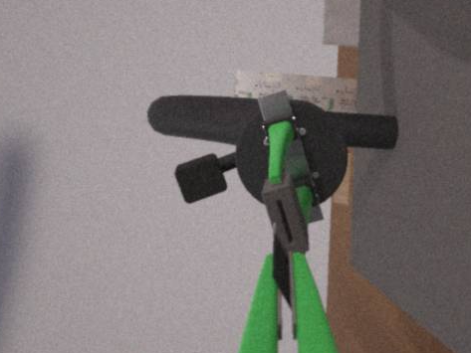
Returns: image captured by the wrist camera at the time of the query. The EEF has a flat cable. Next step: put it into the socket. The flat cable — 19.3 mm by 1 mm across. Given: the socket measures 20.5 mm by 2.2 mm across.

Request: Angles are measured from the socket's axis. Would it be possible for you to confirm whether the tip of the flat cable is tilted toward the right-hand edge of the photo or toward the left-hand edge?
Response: It is tilted toward the left-hand edge.
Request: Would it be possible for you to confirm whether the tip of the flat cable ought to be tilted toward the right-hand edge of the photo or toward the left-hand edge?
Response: It ought to be tilted toward the right-hand edge.
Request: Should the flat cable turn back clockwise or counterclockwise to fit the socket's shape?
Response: clockwise
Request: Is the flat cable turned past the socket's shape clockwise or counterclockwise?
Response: counterclockwise
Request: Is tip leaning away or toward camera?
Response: toward
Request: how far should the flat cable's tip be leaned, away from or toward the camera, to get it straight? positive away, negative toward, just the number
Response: +3°
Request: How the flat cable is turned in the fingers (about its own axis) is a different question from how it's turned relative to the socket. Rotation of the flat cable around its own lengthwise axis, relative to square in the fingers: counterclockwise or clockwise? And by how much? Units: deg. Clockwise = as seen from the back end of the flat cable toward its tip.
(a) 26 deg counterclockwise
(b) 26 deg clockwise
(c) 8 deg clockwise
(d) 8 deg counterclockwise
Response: a
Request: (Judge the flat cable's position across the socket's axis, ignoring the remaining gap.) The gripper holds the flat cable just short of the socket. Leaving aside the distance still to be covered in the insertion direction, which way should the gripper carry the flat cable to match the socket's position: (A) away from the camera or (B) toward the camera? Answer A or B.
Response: B
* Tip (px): [285, 243]
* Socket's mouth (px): [285, 222]
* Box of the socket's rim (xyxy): [276, 199, 294, 244]
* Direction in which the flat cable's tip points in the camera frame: [-0.02, -0.22, 0.97]
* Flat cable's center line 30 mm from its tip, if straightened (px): [283, 280]
